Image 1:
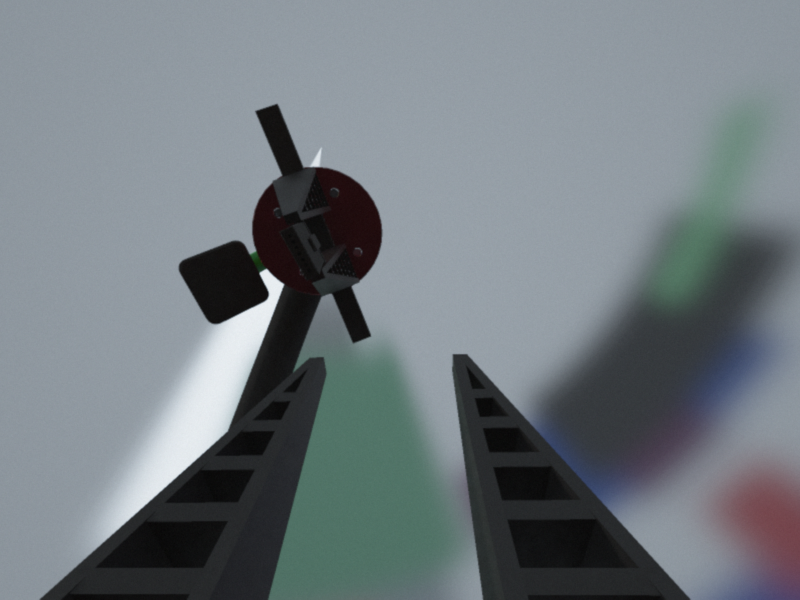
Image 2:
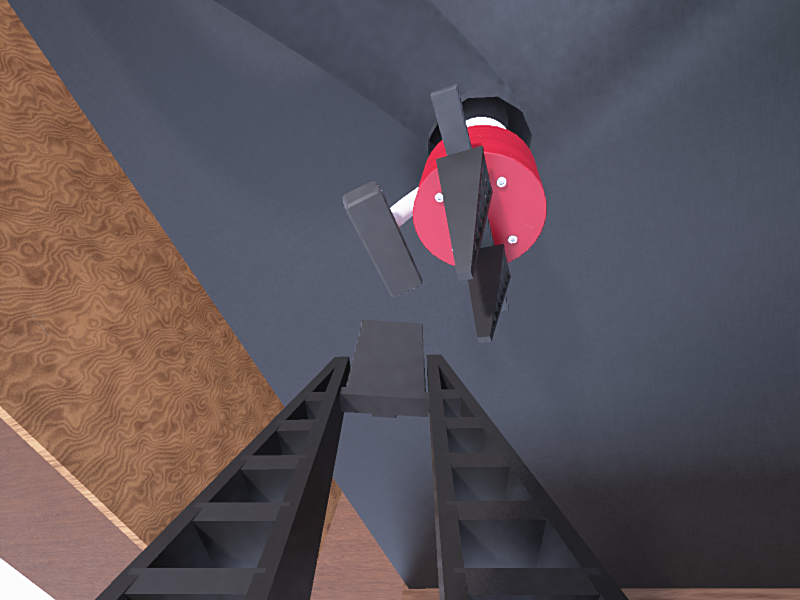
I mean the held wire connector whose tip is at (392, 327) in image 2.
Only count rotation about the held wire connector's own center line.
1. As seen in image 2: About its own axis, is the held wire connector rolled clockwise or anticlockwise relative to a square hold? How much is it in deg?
Clockwise, 6°
